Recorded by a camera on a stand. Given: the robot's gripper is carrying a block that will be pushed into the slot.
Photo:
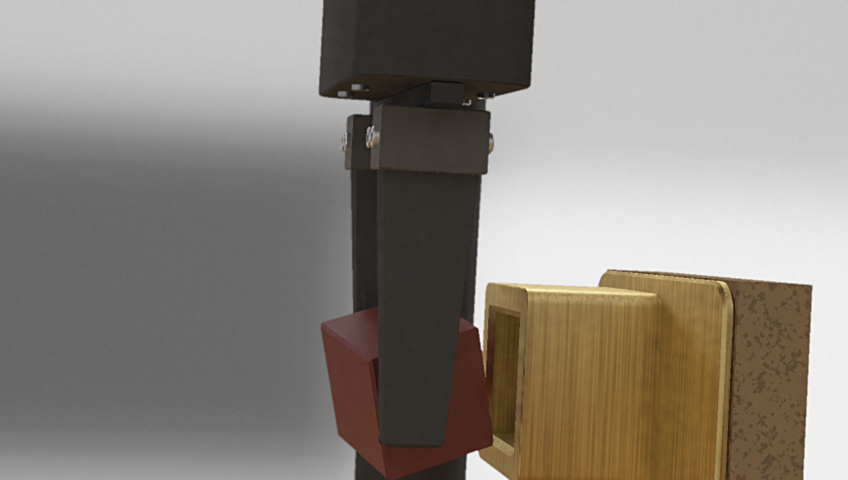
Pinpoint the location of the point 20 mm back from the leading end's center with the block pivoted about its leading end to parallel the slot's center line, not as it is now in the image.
(391, 364)
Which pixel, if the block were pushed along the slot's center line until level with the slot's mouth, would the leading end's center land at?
(501, 368)
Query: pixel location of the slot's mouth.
(500, 378)
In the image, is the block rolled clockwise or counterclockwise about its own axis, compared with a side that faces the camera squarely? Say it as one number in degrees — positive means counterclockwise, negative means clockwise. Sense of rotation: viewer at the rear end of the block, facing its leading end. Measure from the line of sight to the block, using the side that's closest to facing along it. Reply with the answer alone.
-25
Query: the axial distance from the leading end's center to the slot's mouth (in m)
0.0131
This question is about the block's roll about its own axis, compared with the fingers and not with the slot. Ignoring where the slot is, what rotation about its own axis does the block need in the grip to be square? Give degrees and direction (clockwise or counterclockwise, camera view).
14° counterclockwise
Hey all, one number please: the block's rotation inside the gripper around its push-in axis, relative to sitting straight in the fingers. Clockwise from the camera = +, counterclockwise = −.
14°
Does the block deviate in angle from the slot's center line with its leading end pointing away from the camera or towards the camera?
away
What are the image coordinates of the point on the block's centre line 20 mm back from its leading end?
(397, 386)
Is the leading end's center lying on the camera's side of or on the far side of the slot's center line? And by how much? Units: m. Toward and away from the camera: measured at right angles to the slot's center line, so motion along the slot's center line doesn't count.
0.0008 m to the camera's side
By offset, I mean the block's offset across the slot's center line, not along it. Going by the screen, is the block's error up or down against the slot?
The error is up on the screen.
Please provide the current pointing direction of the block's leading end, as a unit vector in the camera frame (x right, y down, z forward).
[0.89, -0.24, 0.38]
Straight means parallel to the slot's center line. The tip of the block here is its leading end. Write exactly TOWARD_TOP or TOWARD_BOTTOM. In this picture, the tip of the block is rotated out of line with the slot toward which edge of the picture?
TOWARD_TOP
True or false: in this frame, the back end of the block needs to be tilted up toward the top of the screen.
True
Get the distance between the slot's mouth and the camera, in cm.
43.3 cm
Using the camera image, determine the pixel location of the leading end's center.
(458, 367)
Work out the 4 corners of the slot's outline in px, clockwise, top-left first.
(489, 311), (518, 318), (512, 451), (484, 432)
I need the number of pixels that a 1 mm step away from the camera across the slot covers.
0.8
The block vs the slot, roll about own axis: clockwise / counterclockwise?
clockwise
